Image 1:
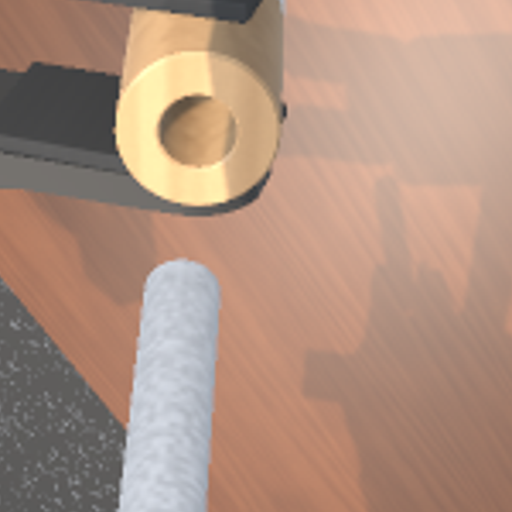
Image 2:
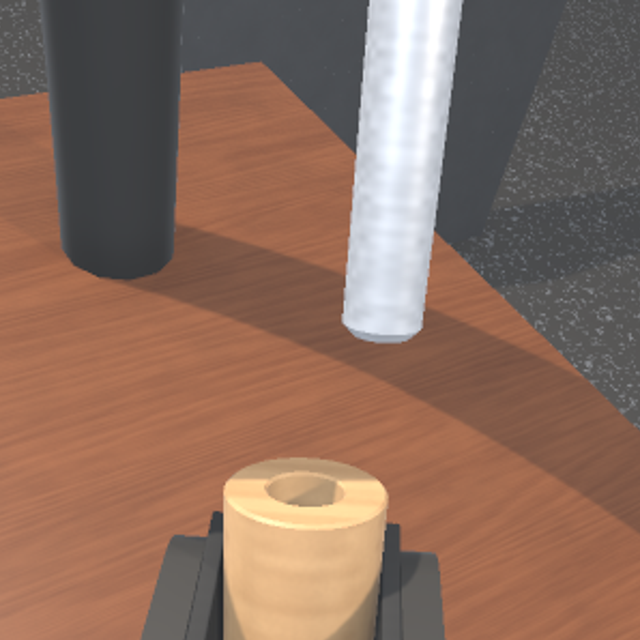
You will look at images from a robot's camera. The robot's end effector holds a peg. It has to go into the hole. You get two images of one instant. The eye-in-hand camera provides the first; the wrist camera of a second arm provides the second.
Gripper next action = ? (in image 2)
Shift the peg 7.1 mm left and 0.7 mm away from the camera. Then slide it straight in.
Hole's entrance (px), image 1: (197, 133)
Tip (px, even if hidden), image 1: (183, 285)
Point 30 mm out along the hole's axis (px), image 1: (183, 294)
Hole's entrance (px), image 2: (306, 488)
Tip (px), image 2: (380, 334)
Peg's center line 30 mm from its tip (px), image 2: (415, 8)
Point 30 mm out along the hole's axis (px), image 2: (320, 219)
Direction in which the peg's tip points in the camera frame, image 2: [-0.06, 0.89, 0.46]
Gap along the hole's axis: 18.8 mm
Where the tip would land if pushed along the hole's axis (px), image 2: (366, 495)
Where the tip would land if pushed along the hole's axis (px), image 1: (191, 188)
